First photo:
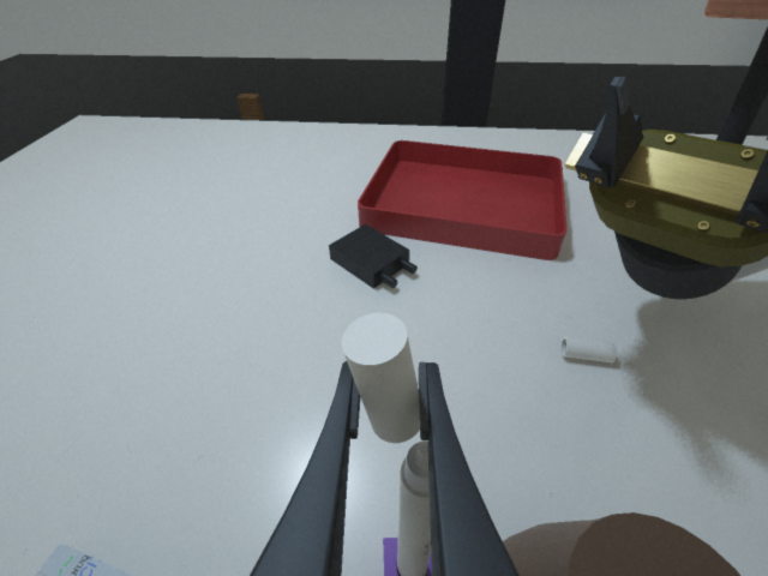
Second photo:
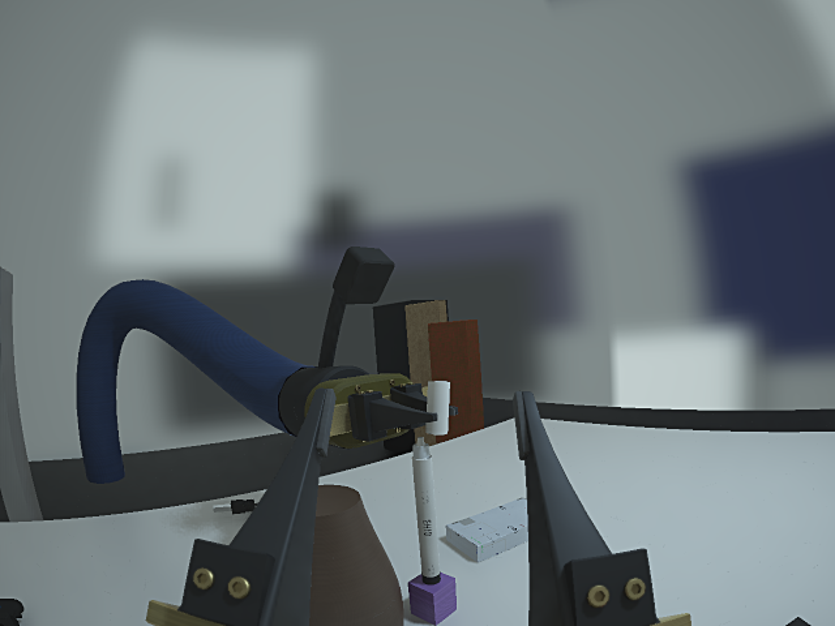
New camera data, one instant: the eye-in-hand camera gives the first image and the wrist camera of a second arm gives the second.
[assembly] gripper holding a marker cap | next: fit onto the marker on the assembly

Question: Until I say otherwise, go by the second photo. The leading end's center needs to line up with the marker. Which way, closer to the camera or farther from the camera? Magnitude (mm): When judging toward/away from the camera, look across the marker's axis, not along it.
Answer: 0.2 mm farther
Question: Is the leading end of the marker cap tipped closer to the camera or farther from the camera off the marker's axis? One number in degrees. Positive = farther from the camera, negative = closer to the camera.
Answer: -6
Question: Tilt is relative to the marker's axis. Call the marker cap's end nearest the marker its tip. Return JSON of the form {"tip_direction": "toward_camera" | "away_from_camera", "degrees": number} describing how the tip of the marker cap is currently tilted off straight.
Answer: {"tip_direction": "toward_camera", "degrees": 6}
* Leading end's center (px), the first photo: (397, 418)
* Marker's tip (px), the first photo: (426, 450)
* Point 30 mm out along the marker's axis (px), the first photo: (434, 387)
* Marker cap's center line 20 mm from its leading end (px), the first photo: (385, 376)
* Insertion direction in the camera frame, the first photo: [0.01, 0.74, 0.68]
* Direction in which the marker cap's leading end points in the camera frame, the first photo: [0.17, 0.73, 0.66]
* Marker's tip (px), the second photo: (420, 437)
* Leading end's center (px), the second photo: (436, 433)
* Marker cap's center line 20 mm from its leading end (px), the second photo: (438, 403)
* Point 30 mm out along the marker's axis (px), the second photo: (417, 394)
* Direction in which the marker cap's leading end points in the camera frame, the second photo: [-0.04, 0.99, -0.14]
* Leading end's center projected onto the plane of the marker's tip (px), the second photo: (436, 436)
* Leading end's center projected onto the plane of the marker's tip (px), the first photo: (397, 422)
